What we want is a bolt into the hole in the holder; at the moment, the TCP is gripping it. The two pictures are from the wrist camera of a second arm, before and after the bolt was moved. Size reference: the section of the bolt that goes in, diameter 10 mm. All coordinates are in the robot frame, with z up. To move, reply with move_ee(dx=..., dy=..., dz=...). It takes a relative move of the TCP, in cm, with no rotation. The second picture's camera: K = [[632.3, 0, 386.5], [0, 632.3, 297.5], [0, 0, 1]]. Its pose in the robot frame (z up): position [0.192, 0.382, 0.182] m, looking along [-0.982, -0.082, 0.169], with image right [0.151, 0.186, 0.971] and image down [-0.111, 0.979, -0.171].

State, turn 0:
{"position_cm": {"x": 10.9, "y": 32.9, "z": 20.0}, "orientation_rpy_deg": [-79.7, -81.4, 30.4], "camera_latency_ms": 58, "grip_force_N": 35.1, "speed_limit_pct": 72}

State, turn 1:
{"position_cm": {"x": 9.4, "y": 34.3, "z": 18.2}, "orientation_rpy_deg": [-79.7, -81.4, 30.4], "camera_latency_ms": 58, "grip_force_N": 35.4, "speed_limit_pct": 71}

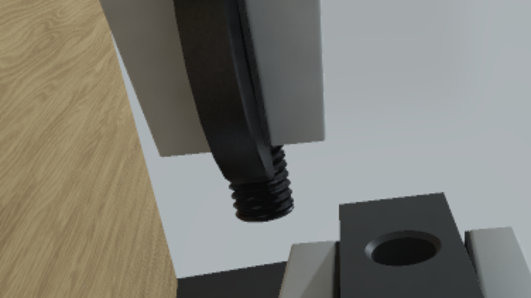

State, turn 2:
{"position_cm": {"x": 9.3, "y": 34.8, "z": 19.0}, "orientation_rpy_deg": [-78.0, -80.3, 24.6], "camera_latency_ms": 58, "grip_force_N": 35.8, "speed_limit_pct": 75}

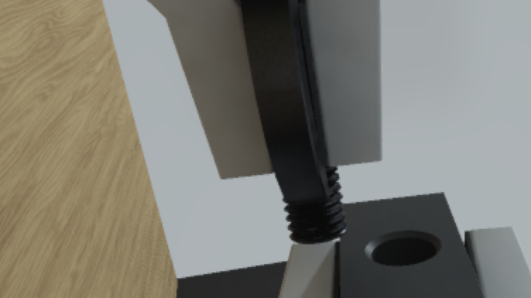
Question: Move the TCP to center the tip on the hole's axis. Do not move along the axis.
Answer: move_ee(dx=0.3, dy=0.2, dz=1.3)

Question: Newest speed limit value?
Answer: 75%

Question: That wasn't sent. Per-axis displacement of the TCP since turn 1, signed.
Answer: {"x": -0.1, "y": 0.5, "z": 0.8}
